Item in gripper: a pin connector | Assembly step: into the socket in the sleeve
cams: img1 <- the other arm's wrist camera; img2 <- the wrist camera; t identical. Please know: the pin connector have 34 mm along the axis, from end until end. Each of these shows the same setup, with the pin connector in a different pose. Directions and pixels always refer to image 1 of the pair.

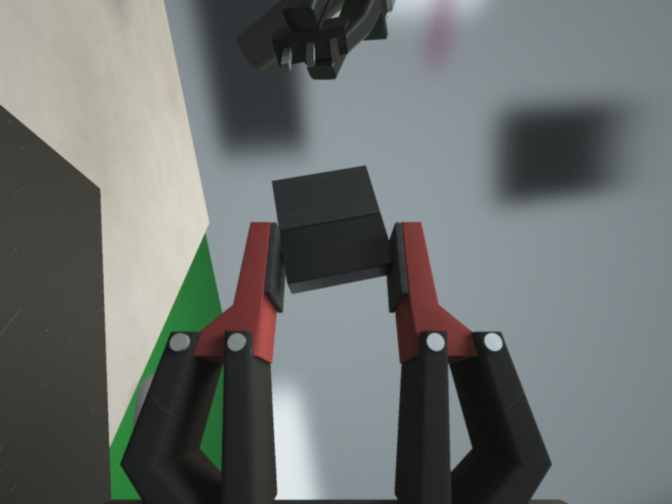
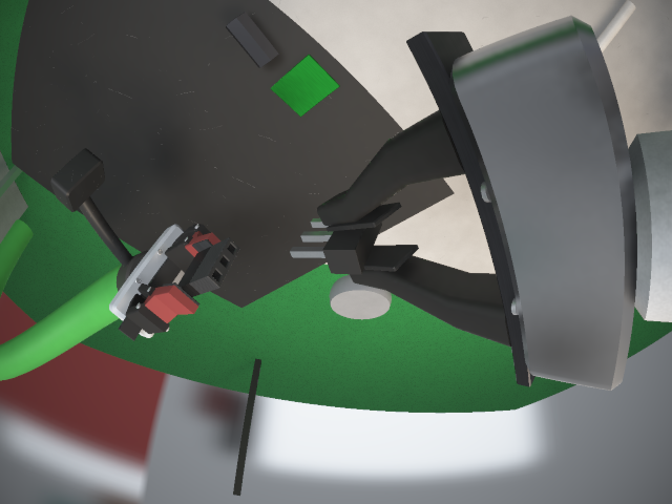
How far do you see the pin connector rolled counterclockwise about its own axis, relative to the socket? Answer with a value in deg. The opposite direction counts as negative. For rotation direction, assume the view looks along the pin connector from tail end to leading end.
-7

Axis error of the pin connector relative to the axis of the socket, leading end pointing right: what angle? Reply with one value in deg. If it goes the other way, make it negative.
-7

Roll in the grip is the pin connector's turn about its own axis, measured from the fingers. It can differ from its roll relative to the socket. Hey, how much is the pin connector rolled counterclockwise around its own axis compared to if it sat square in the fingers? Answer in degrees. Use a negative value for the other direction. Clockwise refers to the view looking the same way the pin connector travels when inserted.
10
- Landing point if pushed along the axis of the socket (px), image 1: (340, 176)

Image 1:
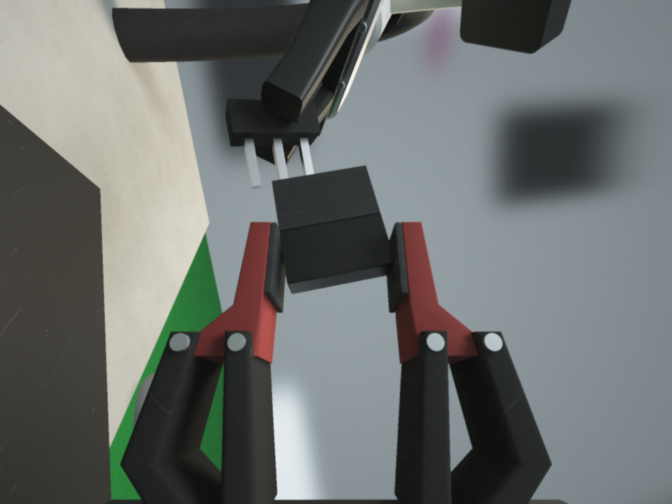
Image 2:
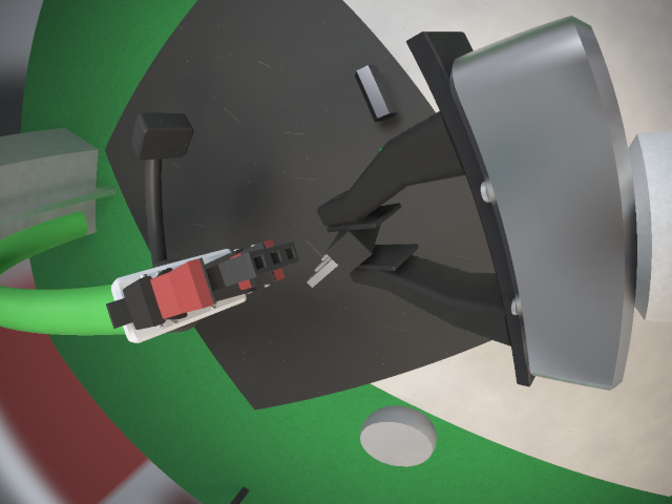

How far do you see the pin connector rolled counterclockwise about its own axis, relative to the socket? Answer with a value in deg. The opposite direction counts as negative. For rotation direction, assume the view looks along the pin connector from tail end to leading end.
19

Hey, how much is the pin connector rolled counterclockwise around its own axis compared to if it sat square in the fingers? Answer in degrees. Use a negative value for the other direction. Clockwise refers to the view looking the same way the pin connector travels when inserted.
-1

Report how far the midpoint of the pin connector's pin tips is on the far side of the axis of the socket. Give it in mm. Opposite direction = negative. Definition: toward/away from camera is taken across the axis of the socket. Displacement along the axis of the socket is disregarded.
12.4
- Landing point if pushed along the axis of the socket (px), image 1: (287, 206)
